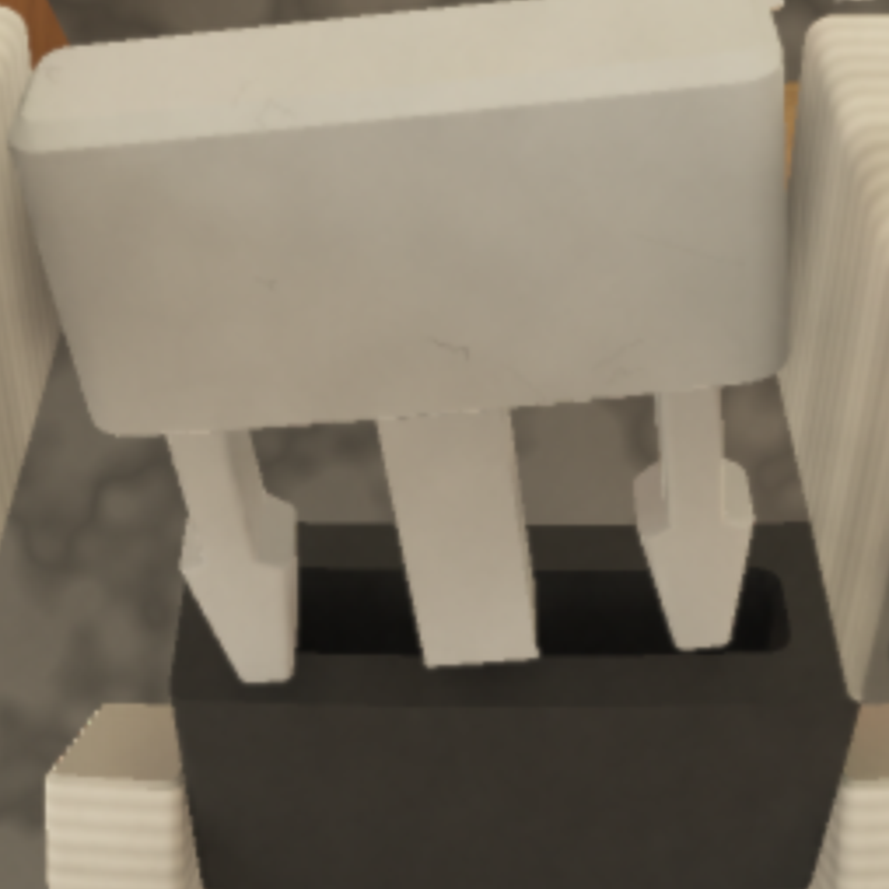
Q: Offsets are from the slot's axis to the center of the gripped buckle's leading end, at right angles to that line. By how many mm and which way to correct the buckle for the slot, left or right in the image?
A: 2.1 mm right
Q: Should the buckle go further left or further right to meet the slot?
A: right
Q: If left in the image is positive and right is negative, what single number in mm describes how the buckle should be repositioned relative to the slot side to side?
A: -2.1 mm
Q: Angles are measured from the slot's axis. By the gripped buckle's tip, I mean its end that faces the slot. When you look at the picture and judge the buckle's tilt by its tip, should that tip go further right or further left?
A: The tip should go further left.
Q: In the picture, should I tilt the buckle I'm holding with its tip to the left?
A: Yes
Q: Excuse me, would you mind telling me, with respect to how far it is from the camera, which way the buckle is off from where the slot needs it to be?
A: Too near the camera
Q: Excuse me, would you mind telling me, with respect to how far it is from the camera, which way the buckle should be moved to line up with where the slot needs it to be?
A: Farther from the camera
